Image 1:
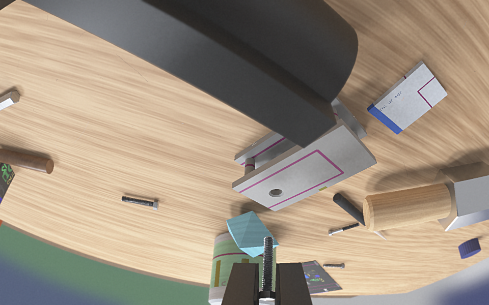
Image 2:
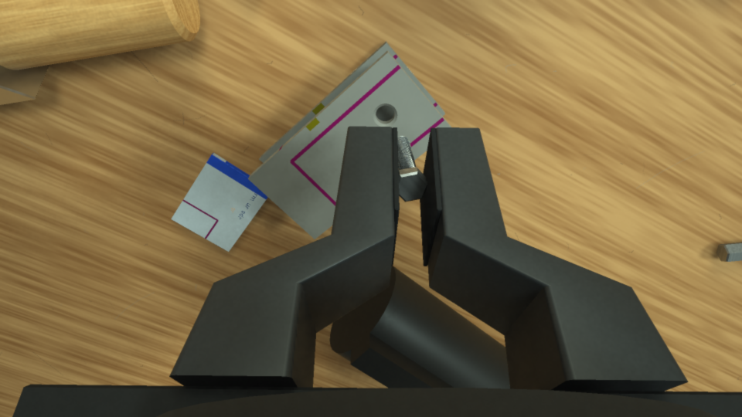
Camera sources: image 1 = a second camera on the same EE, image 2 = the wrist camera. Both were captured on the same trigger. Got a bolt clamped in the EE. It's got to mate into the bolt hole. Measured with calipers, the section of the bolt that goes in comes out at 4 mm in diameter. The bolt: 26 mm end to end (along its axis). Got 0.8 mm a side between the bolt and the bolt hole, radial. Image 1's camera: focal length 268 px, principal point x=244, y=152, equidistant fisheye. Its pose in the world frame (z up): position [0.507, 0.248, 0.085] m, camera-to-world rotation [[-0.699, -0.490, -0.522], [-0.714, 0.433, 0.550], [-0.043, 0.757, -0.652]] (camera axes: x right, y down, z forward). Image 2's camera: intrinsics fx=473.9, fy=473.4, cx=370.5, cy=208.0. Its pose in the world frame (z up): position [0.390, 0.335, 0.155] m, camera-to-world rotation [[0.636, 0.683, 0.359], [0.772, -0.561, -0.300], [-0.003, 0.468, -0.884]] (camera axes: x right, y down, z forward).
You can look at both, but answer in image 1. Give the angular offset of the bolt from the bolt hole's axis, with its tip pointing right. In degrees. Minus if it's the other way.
+1
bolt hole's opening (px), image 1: x=276, y=193
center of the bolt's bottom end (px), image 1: x=268, y=238
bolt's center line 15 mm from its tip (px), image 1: x=267, y=272
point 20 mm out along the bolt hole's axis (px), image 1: x=277, y=233
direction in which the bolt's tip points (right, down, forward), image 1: [0.06, -0.76, 0.65]
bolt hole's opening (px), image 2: x=385, y=115
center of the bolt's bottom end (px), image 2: x=401, y=142
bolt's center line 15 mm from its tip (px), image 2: x=406, y=166
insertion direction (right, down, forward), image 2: [0.00, -0.47, 0.88]
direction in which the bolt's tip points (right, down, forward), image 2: [-0.02, -0.47, 0.88]
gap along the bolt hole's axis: 22.3 mm
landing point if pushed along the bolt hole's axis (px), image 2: x=397, y=116
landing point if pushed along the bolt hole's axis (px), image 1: x=268, y=193
